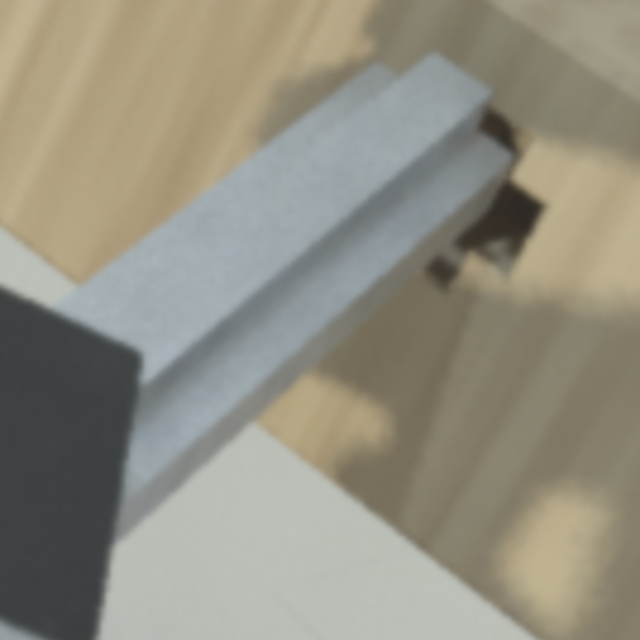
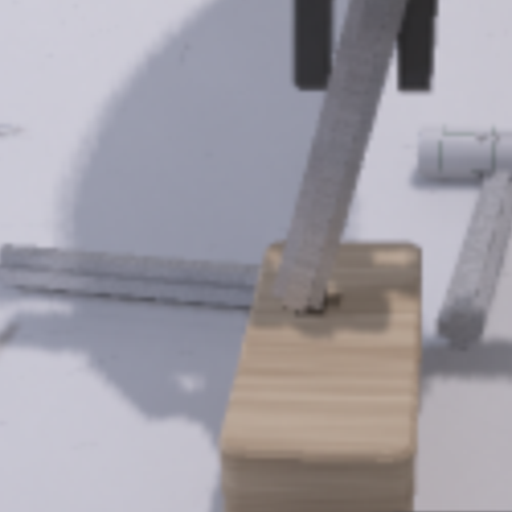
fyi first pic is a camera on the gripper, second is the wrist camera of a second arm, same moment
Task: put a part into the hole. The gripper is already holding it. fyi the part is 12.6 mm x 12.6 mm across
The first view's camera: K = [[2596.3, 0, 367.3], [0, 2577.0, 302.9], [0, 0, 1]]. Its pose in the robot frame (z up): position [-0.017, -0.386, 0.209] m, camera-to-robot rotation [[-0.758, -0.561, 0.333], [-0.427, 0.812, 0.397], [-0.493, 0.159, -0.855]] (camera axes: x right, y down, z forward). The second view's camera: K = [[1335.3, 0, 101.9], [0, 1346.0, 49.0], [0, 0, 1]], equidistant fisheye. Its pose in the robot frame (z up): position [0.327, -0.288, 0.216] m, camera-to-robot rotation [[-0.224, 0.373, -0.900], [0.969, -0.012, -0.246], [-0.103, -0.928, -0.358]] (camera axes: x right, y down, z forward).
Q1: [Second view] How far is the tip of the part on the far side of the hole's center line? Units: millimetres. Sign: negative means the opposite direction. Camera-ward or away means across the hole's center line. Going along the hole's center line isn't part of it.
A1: -2.3
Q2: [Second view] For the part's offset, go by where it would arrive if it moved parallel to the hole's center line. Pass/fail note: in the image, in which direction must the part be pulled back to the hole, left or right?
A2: Right
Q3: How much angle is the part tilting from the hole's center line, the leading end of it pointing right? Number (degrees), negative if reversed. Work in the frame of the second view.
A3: -17
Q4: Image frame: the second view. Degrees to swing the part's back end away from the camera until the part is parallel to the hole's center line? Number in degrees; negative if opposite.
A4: -6
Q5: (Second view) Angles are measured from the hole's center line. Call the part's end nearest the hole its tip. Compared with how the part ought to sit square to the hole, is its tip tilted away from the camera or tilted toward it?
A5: Toward it
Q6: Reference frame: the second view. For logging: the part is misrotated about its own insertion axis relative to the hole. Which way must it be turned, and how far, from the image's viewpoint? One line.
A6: counterclockwise 4 degrees
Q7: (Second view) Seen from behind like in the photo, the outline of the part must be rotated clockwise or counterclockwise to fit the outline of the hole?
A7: counterclockwise
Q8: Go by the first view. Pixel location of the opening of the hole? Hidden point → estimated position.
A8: x=453, y=191
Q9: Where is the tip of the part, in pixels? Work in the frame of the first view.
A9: x=432, y=135
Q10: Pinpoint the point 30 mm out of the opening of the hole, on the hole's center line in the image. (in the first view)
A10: x=239, y=247
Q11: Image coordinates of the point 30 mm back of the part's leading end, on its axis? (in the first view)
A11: x=215, y=315
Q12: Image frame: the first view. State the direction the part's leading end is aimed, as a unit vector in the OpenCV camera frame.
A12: [0.49, -0.44, 0.75]
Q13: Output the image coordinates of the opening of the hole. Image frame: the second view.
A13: x=312, y=299
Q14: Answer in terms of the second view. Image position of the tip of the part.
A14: x=297, y=298
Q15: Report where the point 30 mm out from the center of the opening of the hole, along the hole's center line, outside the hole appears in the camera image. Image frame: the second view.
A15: x=308, y=192
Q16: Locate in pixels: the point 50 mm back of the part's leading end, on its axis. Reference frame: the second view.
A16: x=350, y=108
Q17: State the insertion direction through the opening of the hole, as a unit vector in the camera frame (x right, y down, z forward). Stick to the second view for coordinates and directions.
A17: [0.10, 0.93, 0.36]
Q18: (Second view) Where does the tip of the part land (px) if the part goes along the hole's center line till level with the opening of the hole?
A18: x=297, y=305
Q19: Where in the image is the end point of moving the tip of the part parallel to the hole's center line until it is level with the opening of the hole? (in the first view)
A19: x=446, y=132
